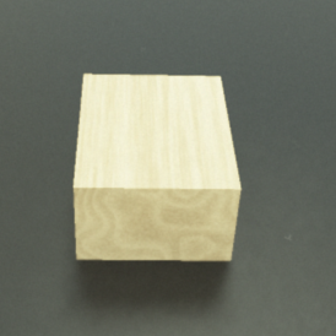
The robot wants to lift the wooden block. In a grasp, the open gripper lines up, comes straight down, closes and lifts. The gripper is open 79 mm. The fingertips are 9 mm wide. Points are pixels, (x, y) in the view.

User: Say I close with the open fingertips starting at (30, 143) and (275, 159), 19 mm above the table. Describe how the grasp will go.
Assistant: It's held firmly, and lifts cleanly.
